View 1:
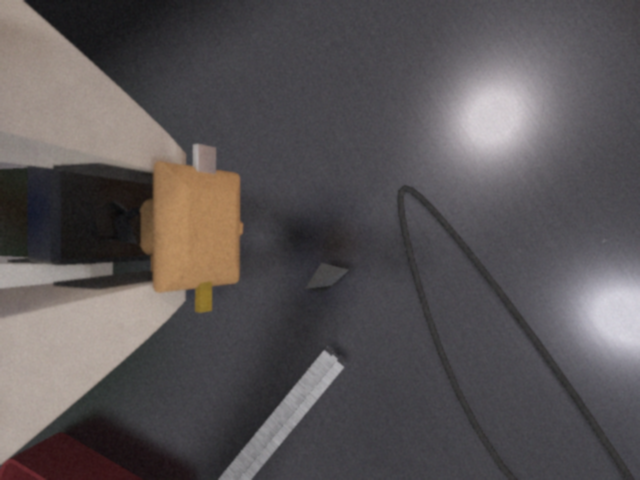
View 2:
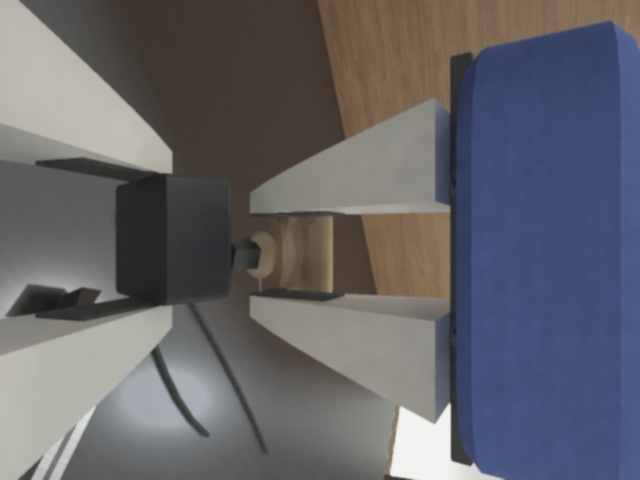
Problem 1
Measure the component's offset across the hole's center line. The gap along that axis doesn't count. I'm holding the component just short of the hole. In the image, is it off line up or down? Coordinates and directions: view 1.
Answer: down

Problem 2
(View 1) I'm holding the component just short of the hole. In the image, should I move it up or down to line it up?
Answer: up

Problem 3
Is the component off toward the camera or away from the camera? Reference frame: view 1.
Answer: away from the camera
